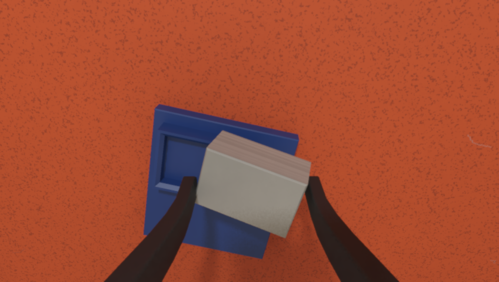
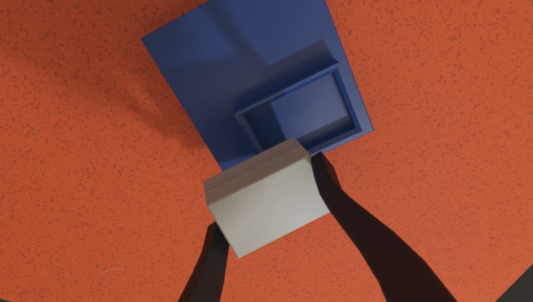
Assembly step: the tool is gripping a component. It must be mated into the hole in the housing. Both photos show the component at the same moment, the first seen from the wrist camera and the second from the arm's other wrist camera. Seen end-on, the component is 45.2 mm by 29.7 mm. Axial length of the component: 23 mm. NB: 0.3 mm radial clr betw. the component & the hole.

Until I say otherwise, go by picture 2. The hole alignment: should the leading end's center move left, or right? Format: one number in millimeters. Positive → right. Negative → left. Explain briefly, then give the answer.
Leading end at [261, 184], hole at [301, 123]
Gap along the axis ≈ 12.4 mm
Pushed straight in, it lands at [260, 171]
Its miss has a component of 50.6 px left
Scale that way ≈ 2.05 px/mm
Offset = 50.6 / 2.05 = 24.7 mm
Answer: 24.7
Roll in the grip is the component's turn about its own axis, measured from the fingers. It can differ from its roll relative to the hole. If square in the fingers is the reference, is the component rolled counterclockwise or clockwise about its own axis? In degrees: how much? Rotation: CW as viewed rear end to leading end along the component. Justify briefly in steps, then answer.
Across its leading end, its midline runs from [218, 205] to [302, 163]
Square in the fingers, that would run from [226, 214] to [296, 153]
So it's rolled about 16° clockwise
Answer: 16 degrees clockwise
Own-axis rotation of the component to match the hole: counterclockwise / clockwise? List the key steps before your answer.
Across its leading end, its midline runs from [218, 205] to [302, 163]
Matched to the hole, that would run from [220, 207] to [301, 161]
So it's rolled about 3° clockwise
Answer: counterclockwise
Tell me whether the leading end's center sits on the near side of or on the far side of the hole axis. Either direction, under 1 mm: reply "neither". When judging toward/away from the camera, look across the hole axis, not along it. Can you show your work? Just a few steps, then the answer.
Picture 2: leading end at [261, 184], hole at [301, 123]
Picture 1: leading end at [258, 170], hole at [201, 170]
Let g be the gap along the axis, d the offset away from picture 2's camera, and s the offset to the right in picture 2
s ≈ -24.7 mm
In picture 2 it looks 18.8 mm out along the axis: 0.37 g + 0.91 d + 0.19 s = 18.8
In picture 1 it looks -9.3 mm out along the axis: 0.53 g - 0.84 d - 0.06 s = -9.3
Solving: g = 12.5 mm, d = 20.7 mm
Answer: far side
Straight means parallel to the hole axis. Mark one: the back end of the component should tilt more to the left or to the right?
left
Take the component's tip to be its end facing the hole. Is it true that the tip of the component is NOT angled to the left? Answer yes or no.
no
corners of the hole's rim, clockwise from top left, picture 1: [163, 137], [248, 155], [237, 200], [158, 184]
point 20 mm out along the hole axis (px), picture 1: [194, 190]
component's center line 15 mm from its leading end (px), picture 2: [268, 199]
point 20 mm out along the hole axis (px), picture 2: [308, 139]
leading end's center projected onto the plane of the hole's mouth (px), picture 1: [258, 159]
